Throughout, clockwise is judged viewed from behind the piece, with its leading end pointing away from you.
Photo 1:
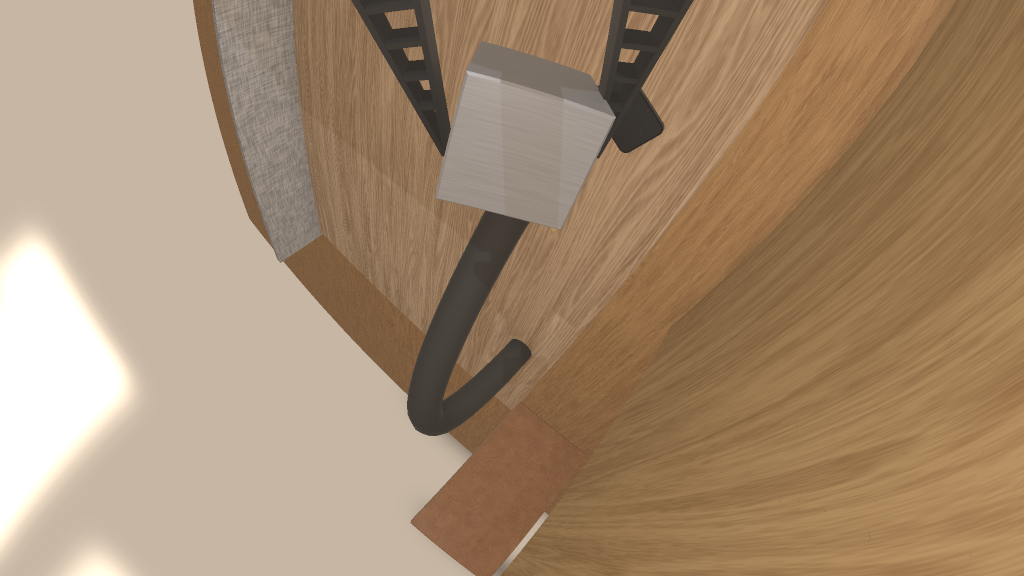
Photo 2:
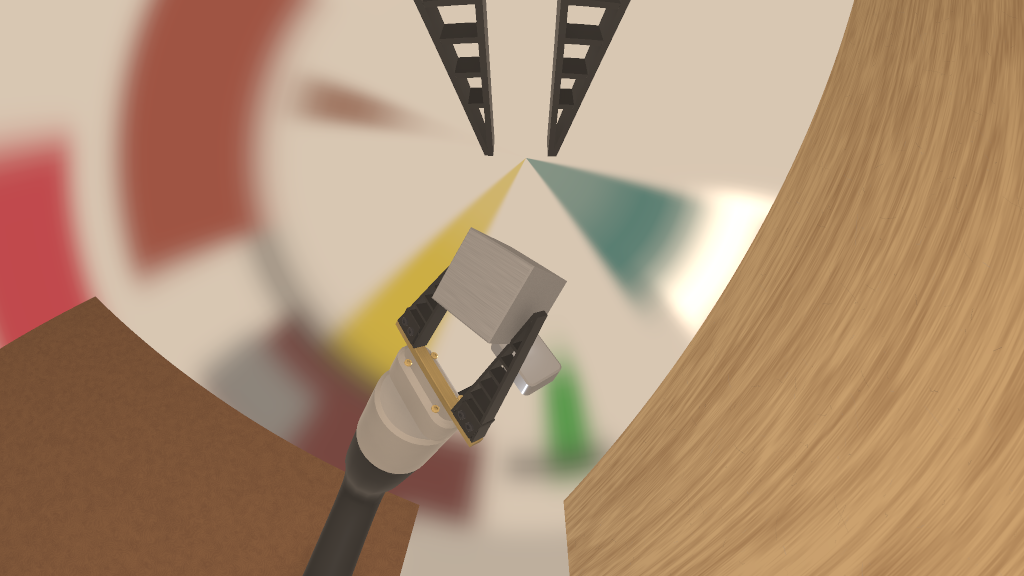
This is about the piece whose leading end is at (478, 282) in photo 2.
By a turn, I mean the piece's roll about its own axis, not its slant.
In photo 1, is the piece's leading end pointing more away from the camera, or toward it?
Away

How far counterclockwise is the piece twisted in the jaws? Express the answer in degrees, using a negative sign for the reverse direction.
-17

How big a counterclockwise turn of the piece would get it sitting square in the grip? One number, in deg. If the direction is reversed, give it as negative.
17

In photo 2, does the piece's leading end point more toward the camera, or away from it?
Toward
